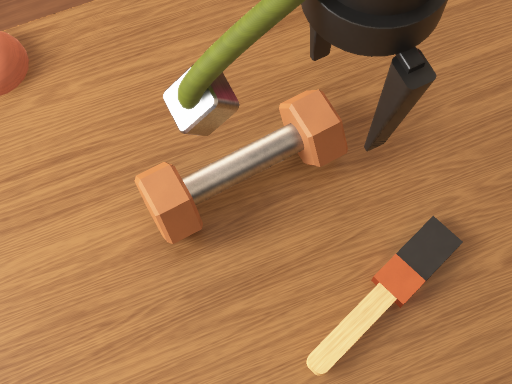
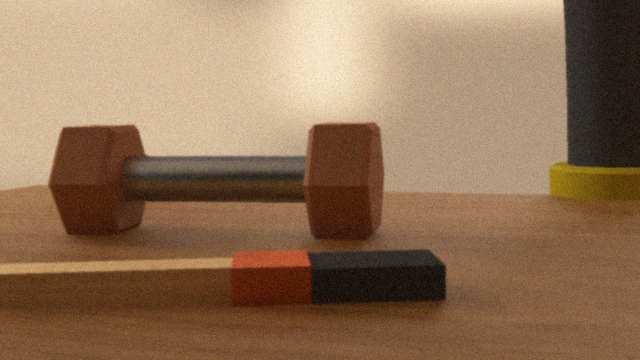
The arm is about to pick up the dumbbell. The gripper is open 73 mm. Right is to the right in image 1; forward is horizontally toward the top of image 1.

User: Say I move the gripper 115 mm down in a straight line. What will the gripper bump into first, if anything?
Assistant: The dumbbell
